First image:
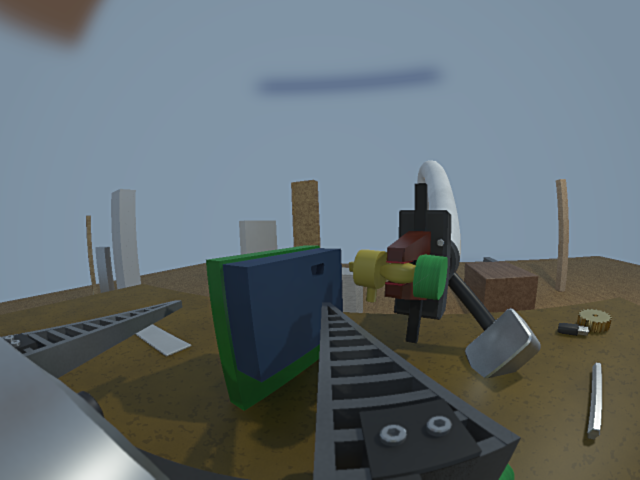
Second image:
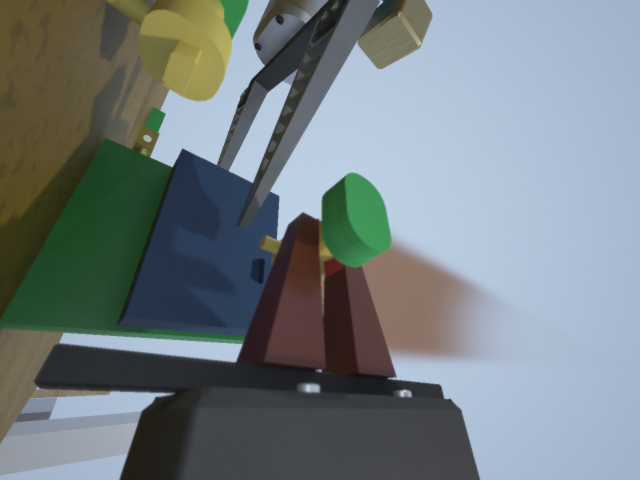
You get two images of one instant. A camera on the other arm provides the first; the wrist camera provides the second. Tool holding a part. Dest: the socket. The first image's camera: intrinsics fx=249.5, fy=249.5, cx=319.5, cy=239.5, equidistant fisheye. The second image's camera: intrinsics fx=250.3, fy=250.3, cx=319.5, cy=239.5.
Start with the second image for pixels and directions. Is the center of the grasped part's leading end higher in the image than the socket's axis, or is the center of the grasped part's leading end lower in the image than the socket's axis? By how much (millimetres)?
6.1 mm lower
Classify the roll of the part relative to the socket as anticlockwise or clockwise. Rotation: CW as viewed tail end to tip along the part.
clockwise
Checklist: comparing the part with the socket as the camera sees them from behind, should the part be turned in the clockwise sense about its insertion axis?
No
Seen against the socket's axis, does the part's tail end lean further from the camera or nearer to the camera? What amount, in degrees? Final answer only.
1.6° nearer
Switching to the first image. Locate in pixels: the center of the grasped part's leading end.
(353, 266)
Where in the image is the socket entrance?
(318, 270)
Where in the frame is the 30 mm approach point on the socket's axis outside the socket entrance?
(361, 273)
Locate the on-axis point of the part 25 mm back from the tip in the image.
(392, 271)
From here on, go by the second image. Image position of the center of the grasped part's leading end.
(286, 267)
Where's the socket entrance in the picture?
(257, 269)
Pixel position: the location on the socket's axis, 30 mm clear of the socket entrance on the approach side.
(290, 250)
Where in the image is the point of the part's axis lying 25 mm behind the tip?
(317, 245)
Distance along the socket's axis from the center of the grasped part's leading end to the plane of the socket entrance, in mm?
22.3 mm
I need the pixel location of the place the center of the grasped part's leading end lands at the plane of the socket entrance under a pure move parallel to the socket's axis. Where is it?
(261, 280)
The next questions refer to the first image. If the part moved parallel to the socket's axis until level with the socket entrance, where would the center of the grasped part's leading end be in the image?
(322, 264)
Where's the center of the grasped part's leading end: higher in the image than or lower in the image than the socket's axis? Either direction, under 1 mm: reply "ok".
higher
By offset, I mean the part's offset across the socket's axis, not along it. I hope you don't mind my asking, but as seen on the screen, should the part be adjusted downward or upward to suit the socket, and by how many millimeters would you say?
Downward, 4.0 mm
